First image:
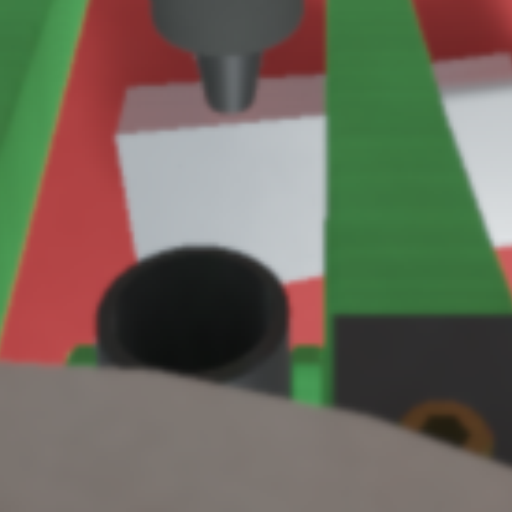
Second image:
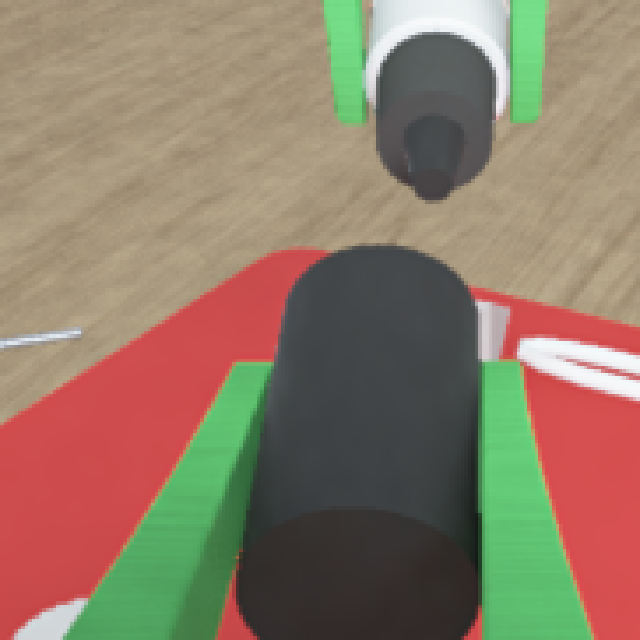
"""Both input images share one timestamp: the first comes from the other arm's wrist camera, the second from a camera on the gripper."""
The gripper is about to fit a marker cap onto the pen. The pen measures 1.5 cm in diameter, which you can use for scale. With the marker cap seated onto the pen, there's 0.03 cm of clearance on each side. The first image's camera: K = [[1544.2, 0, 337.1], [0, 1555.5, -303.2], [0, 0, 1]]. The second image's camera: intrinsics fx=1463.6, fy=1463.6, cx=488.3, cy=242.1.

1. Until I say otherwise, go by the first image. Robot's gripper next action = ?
Move the marker cap 4 mm right and 1 mm closer to the camera. Then guide it straight on.
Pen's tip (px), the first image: [230, 99]
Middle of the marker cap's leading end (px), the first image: [192, 310]
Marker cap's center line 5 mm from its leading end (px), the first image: [194, 351]
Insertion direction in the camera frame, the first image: [0.00, -0.93, -0.37]
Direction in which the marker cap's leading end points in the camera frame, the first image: [0.00, -0.93, -0.37]
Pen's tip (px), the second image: [432, 185]
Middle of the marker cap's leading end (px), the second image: [381, 323]
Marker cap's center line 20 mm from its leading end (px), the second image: [369, 467]
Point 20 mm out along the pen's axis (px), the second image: [427, 293]
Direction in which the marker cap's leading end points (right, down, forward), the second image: [-0.01, -0.56, 0.83]
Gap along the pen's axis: 25 mm
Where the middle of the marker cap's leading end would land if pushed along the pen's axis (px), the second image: [393, 187]
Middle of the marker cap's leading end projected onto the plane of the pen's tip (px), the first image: [183, 97]
